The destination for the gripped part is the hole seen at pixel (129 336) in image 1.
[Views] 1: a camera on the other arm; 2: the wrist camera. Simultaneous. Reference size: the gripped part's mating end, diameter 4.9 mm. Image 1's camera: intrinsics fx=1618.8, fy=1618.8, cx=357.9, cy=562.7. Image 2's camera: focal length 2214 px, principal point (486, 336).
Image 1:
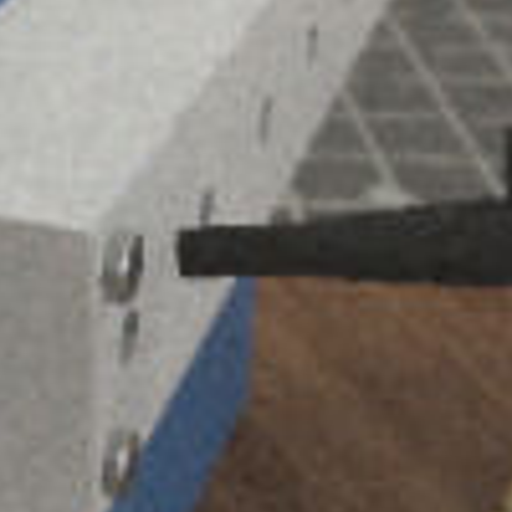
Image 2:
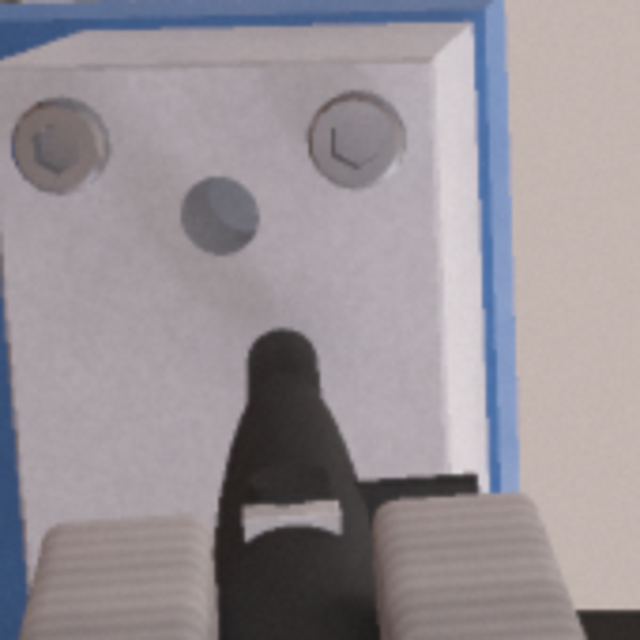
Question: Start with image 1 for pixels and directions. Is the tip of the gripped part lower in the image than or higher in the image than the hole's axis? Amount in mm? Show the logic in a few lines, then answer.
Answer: Leading end at (182, 253), hole at (129, 336)
Gap along the axis ≈ 2.2 mm
Pushed straight in, it lands at (159, 249)
Its miss has a component of 91.0 px toward the top of the picture
Scale that way ≈ 10.53 px/mm
Offset = 91.0 / 10.53 = 8.6 mm
=> higher, 8.6 mm
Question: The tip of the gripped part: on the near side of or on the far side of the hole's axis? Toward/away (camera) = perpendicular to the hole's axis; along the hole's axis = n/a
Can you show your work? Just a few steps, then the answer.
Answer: Image 1: leading end at (182, 253), hole at (129, 336)
Image 2: leading end at (282, 361), hole at (219, 216)
Let g be the gap along the axis, d the offset away from image 1's camera, and s the offset downward in image 1
s ≈ -8.6 mm
In image 1 it looks 3.8 mm out along the axis: 0.97 g + 0.25 d + 0.01 s = 3.8
In image 2 it looks 3.3 mm out along the axis: 0.28 g + 0.89 d + 0.37 s = 3.3
Solving: g = 2.3 mm, d = 6.6 mm
=> far side
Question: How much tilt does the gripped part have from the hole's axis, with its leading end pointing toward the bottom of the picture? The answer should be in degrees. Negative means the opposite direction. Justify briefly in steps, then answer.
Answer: Leading end at (182, 253)
30 mm back along its center line: (489, 242)
If it were straight, that would be at (485, 306)
The difference has a component of 62.8 px toward the top of the picture
At about 10.69 px/mm, that's 62.8 / 10.69 = 5.9 mm
Its tail end leans asin(5.9 / 30) = 11° that way, so its leading end points toward the bottom of the picture
=> 11
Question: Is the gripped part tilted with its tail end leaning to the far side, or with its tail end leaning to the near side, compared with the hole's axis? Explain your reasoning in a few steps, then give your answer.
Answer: If it were straight, the gripped part would be seen about 77° from end-on
It's seen about 74° from end-on
Its tail end leans 77 - 74 = 3° to the near side, so its leading end points to the far side
=> near side
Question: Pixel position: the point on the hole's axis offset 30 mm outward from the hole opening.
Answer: (441, 392)
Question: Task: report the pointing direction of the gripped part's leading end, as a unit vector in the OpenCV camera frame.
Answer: [-0.99, 0.00, 0.17]
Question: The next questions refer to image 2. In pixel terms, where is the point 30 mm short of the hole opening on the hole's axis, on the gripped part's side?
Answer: (109, 310)
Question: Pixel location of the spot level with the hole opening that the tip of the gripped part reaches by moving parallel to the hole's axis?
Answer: (288, 353)
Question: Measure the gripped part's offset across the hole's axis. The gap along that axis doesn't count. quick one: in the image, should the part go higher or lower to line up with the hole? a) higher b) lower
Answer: a
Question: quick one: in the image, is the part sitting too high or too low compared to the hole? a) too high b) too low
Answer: b
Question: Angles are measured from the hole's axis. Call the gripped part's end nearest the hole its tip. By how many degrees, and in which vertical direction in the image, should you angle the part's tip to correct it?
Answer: 2° down
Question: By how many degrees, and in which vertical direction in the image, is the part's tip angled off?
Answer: 2° up
